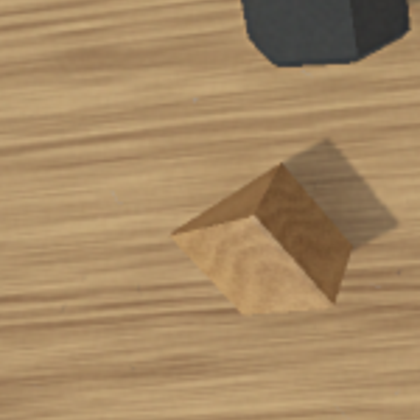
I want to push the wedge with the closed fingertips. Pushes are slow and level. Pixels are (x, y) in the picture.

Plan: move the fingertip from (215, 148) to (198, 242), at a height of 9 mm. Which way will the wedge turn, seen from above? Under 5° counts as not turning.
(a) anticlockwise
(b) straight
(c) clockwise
a
